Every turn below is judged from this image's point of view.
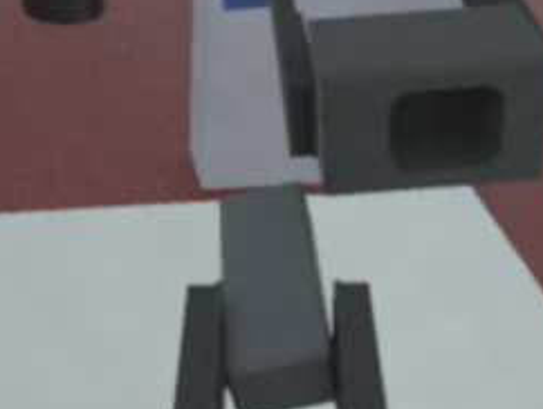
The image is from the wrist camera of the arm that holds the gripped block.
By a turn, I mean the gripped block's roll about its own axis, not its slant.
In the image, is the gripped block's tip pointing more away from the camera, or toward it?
away
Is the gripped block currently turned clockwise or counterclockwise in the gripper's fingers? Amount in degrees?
11.9° counterclockwise
